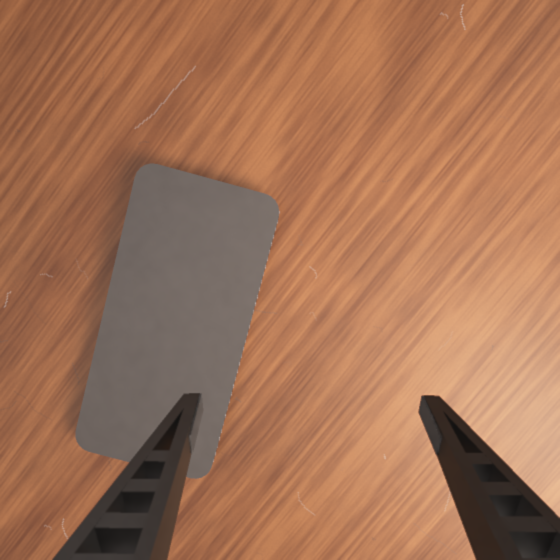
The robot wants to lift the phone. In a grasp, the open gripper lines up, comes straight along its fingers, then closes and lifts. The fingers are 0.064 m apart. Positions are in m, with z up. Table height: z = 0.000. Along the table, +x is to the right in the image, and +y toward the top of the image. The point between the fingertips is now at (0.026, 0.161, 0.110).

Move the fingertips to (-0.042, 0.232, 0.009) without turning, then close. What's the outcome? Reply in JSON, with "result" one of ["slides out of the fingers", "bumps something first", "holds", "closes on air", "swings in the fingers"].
{"result": "bumps something first"}

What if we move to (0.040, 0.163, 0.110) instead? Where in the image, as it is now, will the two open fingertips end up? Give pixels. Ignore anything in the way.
(250, 397) and (467, 399)

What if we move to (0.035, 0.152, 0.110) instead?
(232, 432) and (448, 433)

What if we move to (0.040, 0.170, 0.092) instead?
(252, 356) and (442, 358)

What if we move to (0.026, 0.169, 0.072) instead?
(221, 345) and (387, 346)

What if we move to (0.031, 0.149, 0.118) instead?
(214, 457) and (444, 459)

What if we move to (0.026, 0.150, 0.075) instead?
(220, 395) and (388, 396)

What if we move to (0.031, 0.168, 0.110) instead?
(219, 379) and (438, 380)

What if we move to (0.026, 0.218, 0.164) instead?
(128, 180) and (548, 182)
